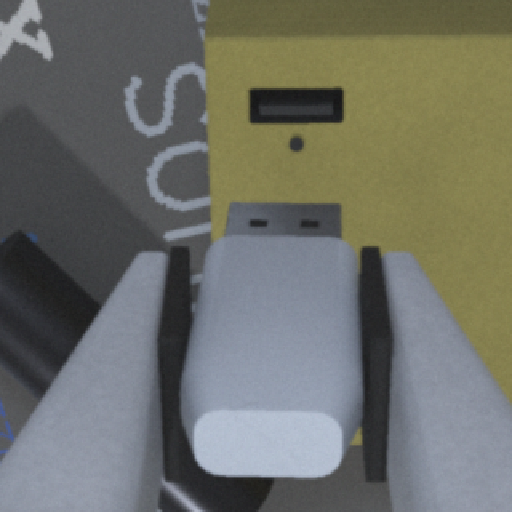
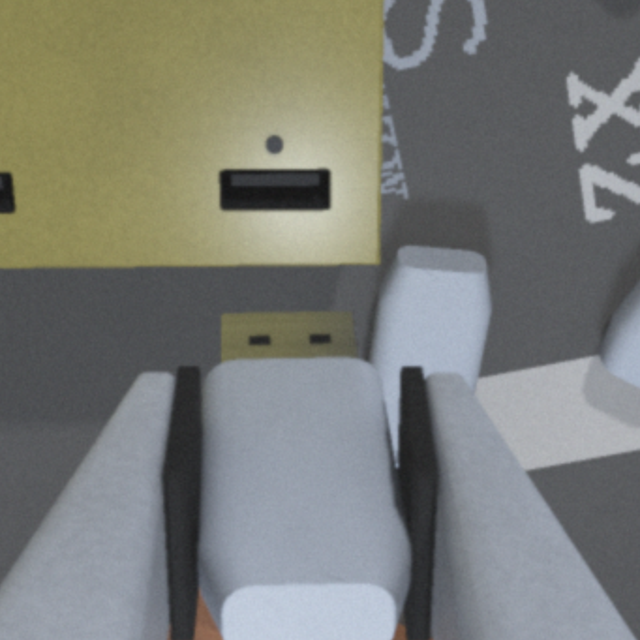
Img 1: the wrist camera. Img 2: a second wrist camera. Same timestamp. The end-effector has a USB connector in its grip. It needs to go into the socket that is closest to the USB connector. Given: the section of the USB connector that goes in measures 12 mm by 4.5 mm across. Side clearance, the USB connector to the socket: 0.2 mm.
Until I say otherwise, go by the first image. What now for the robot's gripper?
Swing the USB connector's rear end 2° right, pivoting on its tip. Shift the USB connector 2 mm right and 1 mm to the far side. Then push it straight in.
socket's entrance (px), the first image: (296, 105)
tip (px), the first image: (285, 221)
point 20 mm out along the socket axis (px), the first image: (298, 167)
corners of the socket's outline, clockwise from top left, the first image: (248, 88), (344, 87), (343, 123), (249, 124)
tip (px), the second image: (287, 333)
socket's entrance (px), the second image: (275, 190)
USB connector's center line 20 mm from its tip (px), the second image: (296, 445)
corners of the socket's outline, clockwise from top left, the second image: (218, 169), (331, 168), (331, 210), (220, 211)
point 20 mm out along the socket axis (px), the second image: (272, 260)
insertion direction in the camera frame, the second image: [0.00, -0.51, 0.86]
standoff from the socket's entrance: 36 mm
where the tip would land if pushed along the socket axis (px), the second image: (290, 194)
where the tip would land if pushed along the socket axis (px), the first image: (283, 102)
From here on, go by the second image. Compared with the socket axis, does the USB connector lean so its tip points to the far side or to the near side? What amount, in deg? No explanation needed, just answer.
near side, 1°
